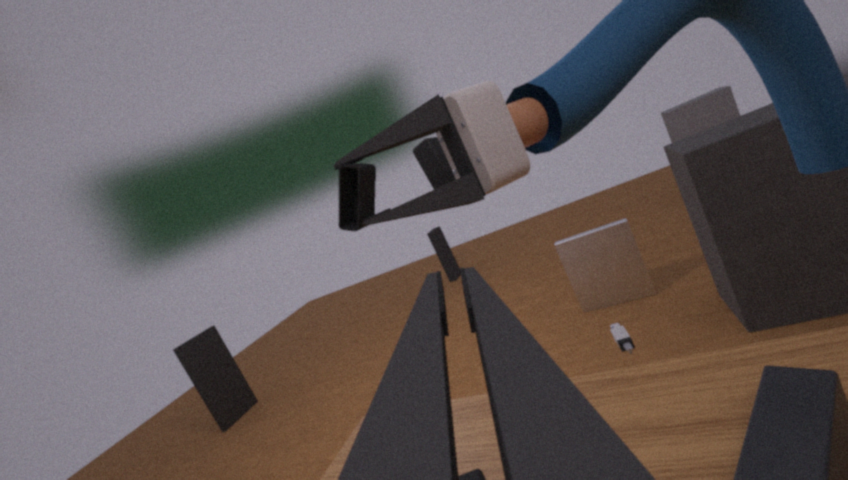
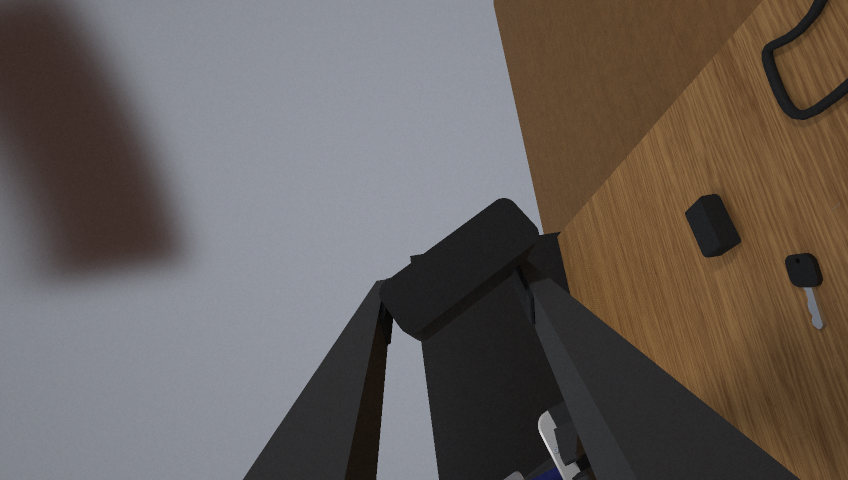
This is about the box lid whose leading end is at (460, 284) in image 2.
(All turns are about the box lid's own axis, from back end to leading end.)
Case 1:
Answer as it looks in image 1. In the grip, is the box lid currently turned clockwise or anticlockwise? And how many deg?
29 degrees clockwise

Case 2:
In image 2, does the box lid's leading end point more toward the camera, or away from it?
Away
